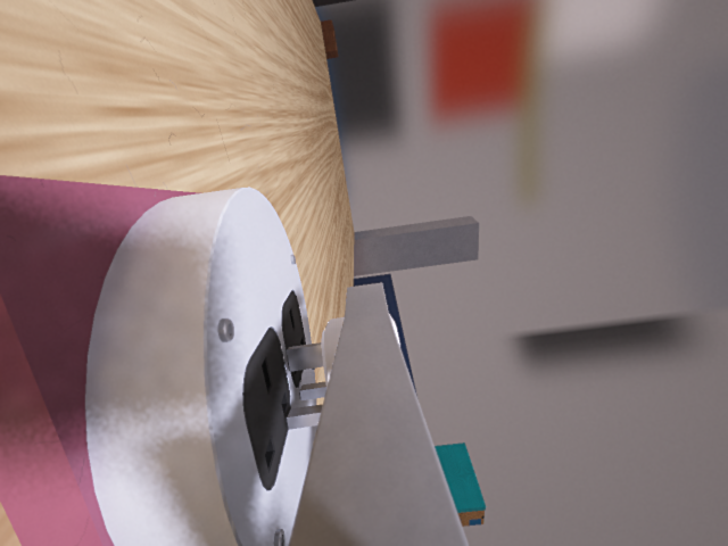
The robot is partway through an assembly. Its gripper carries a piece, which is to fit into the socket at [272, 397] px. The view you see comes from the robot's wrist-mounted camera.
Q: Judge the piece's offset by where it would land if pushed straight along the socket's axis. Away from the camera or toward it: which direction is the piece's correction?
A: Toward the camera.
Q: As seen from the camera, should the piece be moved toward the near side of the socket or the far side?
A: near
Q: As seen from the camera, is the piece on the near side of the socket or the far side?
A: far
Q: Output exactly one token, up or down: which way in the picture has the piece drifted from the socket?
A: up
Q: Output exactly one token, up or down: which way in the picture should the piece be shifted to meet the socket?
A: down
